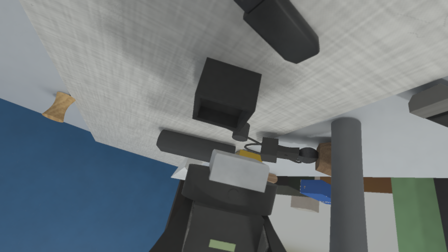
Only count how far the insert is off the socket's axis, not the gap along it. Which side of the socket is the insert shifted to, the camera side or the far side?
The camera side, 6 mm.
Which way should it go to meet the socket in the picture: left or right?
Left
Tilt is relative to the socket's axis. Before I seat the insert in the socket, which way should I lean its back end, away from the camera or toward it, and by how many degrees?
Toward the camera, by 20 degrees.
